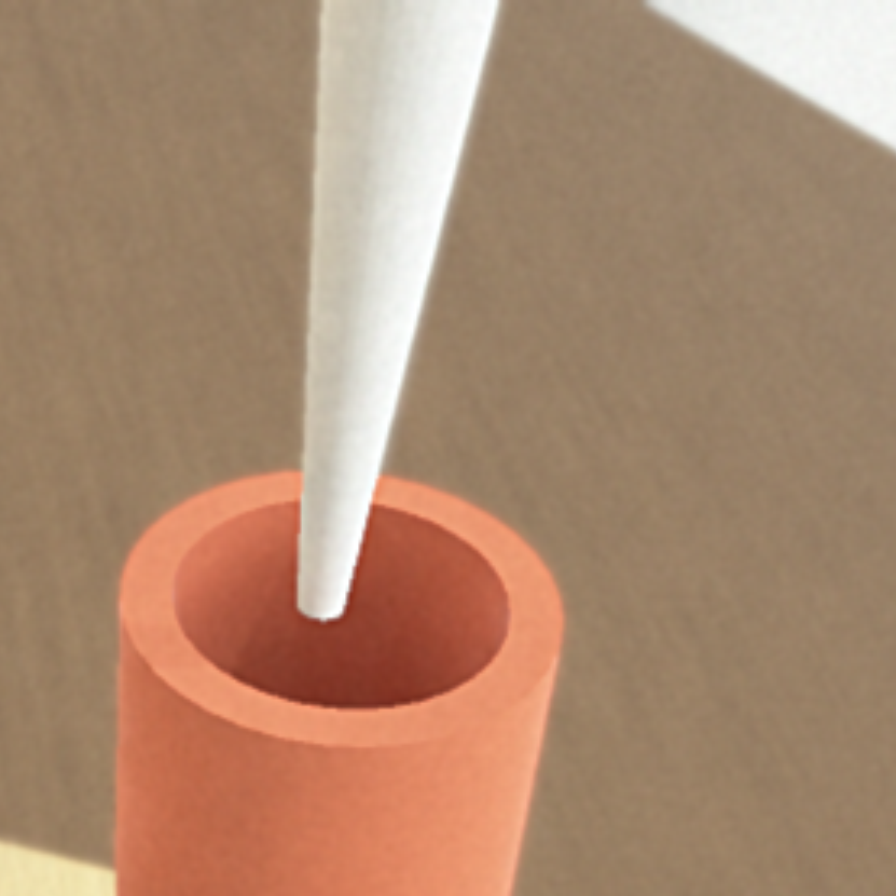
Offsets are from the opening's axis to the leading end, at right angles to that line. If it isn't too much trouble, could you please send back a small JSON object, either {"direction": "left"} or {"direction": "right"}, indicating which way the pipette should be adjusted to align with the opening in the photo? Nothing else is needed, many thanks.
{"direction": "right"}
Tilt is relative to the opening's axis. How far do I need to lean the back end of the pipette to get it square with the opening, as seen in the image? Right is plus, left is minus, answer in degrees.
-2°
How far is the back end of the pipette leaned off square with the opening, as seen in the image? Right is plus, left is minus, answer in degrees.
2°
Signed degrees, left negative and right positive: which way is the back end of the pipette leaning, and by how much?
+2°
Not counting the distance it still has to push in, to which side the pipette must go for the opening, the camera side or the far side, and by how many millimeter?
To the far side, 4.1 mm.
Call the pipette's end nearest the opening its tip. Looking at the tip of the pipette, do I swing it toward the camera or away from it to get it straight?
Away
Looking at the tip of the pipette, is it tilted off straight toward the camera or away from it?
Toward
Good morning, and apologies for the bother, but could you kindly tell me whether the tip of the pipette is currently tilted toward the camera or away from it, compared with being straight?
Toward
